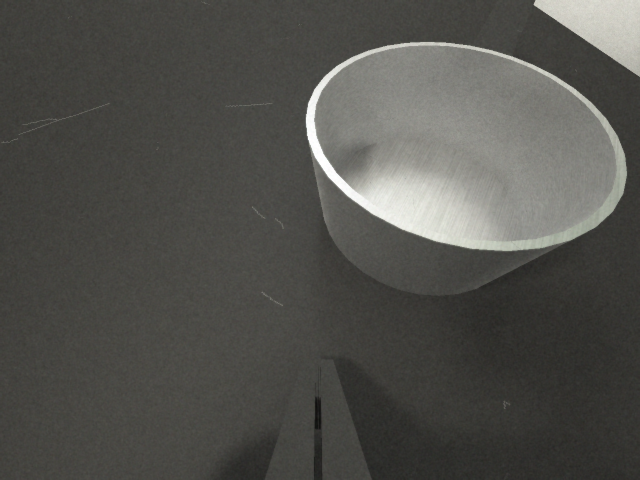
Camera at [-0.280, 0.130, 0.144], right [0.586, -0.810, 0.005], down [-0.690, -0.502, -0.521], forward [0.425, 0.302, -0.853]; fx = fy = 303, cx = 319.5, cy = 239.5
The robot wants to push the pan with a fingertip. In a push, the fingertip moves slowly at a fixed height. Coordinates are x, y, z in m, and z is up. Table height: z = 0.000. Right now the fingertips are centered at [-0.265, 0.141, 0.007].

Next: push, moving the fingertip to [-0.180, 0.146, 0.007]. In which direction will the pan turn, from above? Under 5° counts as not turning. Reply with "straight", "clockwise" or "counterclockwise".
straight
